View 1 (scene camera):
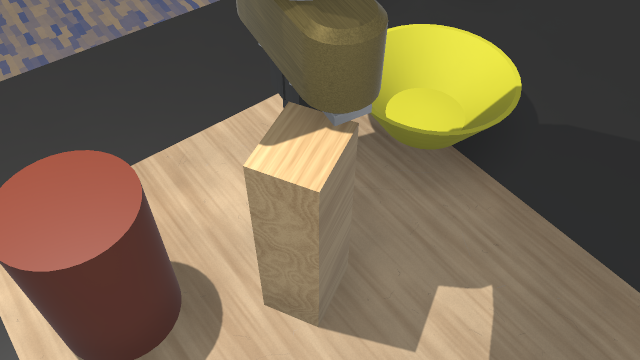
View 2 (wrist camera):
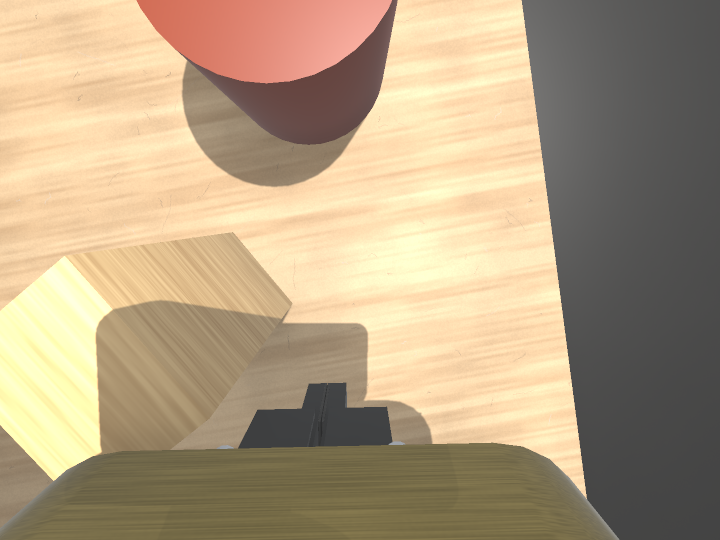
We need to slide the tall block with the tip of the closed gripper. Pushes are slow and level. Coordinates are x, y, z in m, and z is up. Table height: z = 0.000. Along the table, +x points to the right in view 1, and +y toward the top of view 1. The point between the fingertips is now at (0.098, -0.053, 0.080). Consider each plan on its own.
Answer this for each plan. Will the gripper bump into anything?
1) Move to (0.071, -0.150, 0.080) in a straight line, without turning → Yes.
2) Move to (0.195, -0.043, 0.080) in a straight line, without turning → No.
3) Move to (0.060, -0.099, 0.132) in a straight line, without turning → Yes.
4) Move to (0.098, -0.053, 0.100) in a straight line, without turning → No.
